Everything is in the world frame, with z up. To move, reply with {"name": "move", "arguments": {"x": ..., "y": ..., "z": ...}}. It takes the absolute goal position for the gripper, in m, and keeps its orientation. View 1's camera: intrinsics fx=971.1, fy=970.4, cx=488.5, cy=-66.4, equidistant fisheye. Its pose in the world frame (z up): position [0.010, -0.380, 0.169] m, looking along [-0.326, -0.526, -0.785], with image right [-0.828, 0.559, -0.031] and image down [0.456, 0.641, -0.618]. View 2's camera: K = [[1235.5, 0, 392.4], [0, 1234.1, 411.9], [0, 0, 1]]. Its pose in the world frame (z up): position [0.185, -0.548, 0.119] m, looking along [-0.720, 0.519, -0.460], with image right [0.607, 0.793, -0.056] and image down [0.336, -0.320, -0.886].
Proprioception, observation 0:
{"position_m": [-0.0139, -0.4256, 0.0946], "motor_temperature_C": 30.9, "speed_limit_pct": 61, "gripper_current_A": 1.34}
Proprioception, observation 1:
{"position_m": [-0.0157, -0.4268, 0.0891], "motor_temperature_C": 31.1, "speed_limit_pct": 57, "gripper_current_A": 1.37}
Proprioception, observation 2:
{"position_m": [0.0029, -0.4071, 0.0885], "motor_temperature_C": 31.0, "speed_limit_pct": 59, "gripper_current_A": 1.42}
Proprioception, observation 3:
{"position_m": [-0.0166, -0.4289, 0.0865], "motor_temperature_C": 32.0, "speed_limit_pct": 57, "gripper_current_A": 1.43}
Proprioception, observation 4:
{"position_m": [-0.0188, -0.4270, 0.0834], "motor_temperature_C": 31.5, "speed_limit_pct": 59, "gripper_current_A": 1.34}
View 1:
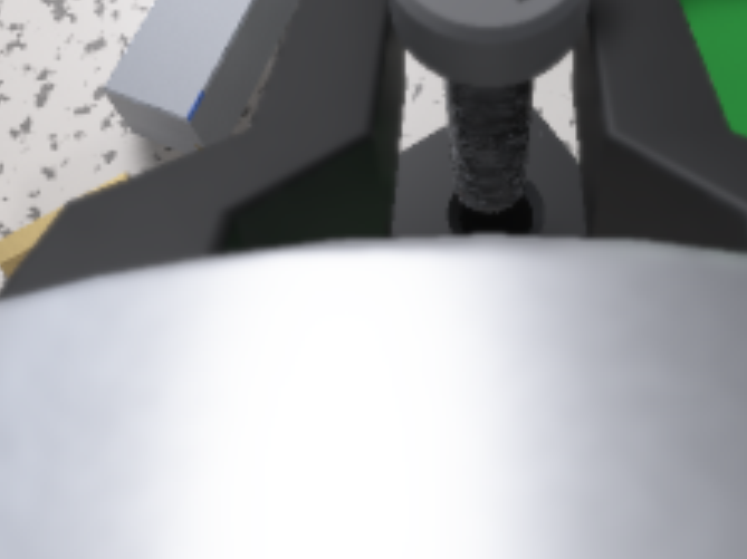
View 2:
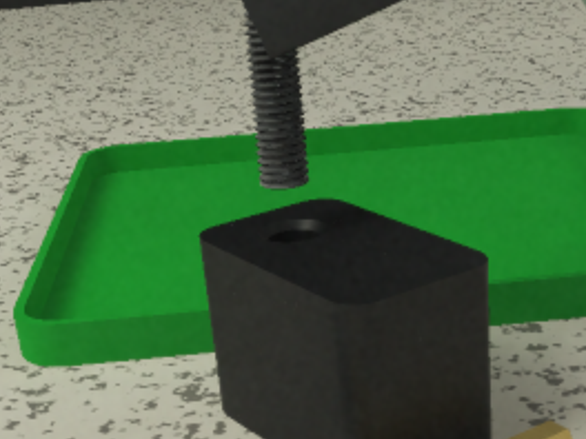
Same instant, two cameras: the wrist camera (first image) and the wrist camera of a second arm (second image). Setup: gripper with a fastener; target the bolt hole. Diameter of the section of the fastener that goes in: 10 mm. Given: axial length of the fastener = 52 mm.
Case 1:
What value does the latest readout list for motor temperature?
31.5 C

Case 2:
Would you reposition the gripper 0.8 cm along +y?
{"name": "move", "arguments": {"x": -0.0188, "y": -0.4190, "z": 0.0834}}
